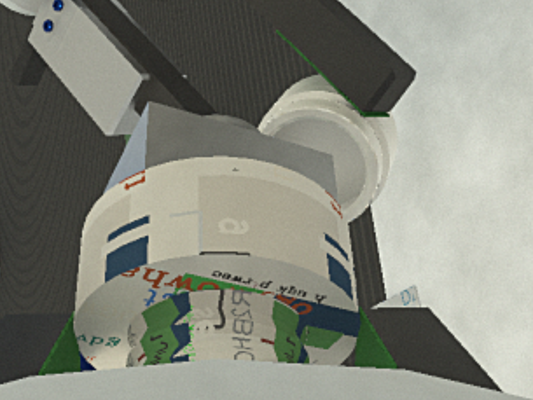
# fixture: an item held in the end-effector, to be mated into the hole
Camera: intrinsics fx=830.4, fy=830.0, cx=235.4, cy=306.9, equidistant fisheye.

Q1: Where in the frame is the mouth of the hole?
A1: (313, 170)

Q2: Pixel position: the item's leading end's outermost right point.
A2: (267, 147)

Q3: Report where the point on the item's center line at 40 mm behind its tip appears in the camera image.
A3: (216, 307)

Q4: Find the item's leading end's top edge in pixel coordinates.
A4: (214, 114)

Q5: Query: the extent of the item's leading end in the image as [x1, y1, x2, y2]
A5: [160, 114, 268, 187]

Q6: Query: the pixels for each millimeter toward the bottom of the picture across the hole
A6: 3.9

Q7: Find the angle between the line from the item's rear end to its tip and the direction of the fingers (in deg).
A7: 42°

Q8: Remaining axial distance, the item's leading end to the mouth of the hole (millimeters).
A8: 18.8 mm

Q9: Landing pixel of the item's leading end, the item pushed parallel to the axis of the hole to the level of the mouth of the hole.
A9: (239, 125)

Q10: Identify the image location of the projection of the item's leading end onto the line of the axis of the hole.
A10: (295, 201)

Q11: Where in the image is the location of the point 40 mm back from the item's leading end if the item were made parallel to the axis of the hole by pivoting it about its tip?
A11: (143, 231)

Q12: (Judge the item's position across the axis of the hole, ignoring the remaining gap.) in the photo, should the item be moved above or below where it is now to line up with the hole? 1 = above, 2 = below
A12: 2

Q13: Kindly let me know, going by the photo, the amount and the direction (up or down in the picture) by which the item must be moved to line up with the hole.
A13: Down, 9.3 mm

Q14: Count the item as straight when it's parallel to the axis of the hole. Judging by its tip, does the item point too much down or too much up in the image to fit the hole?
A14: up

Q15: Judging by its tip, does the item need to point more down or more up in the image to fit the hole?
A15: down

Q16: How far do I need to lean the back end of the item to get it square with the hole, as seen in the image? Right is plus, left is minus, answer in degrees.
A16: -17°

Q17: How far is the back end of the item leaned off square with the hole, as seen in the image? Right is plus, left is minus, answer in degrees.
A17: 17°
